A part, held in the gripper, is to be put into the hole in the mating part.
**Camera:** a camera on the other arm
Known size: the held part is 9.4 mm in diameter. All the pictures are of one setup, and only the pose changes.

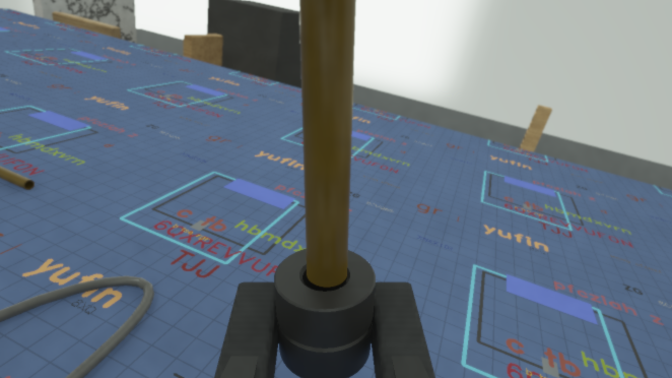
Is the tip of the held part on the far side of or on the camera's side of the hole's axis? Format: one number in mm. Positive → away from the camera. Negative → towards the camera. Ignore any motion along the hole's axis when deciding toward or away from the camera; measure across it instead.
0.1
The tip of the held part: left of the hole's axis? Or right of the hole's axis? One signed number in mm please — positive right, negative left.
0.5
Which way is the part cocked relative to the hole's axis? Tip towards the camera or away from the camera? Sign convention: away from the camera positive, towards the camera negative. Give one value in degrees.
0.0
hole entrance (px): (324, 274)
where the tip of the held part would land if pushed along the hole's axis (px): (326, 274)
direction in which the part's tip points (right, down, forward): [0.00, 0.87, 0.48]

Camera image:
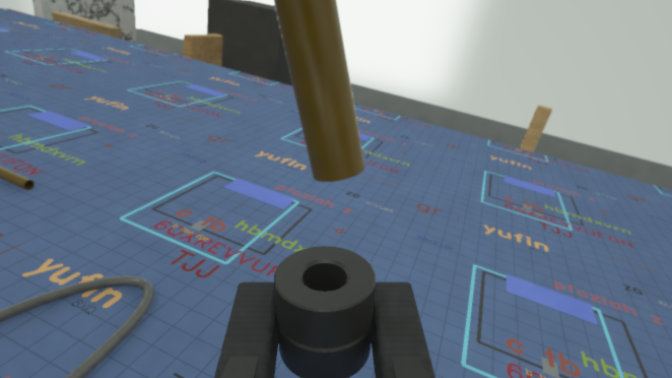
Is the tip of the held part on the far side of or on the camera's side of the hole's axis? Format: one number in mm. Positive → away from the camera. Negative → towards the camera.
-8.0
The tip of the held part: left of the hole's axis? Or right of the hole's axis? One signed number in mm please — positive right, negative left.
2.7
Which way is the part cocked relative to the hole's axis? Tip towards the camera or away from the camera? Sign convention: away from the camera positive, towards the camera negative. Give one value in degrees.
-5.7
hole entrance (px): (324, 274)
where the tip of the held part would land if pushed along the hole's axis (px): (336, 298)
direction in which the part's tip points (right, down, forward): [0.20, 0.90, 0.38]
